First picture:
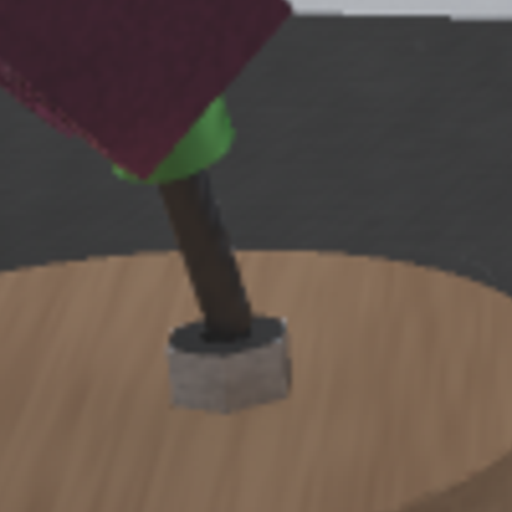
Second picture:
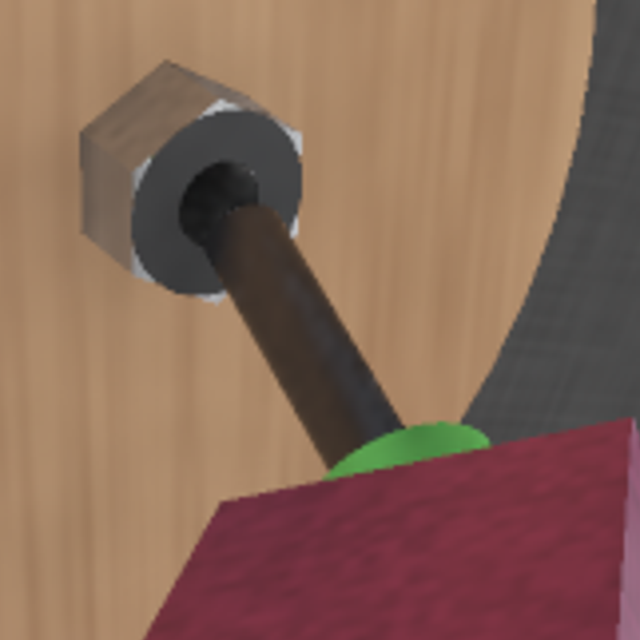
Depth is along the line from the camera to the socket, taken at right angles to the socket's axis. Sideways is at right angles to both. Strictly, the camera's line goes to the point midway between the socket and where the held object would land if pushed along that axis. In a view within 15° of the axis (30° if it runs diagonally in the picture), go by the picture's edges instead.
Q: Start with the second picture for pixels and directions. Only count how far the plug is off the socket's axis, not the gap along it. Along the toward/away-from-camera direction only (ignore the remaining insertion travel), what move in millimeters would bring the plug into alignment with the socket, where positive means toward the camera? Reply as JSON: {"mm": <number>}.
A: {"mm": 1.1}
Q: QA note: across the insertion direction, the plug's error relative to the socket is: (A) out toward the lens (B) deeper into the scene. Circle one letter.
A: B
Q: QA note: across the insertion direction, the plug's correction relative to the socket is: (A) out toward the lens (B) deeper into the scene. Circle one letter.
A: A
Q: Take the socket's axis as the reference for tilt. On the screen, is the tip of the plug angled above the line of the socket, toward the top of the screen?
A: Yes
